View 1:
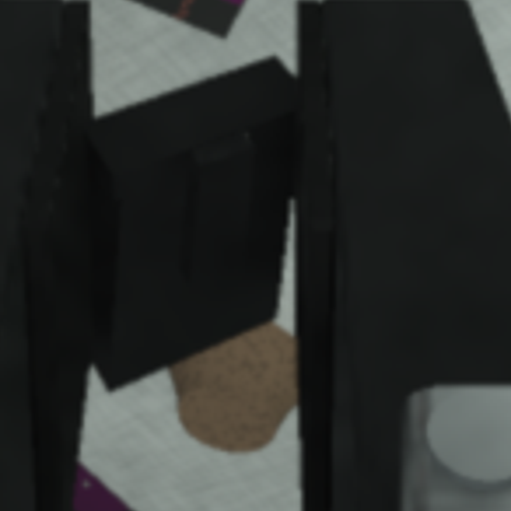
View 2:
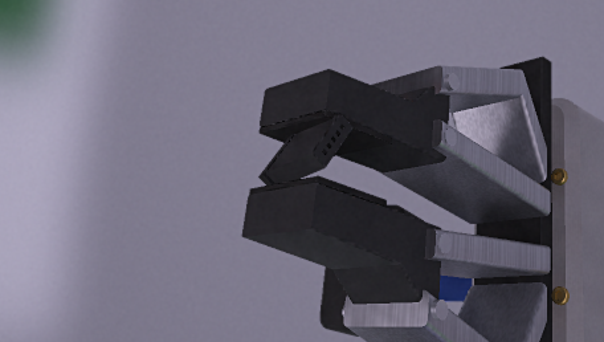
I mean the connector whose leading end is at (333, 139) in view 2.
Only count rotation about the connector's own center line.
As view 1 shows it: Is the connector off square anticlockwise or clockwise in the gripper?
anticlockwise
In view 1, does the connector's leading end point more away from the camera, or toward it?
away
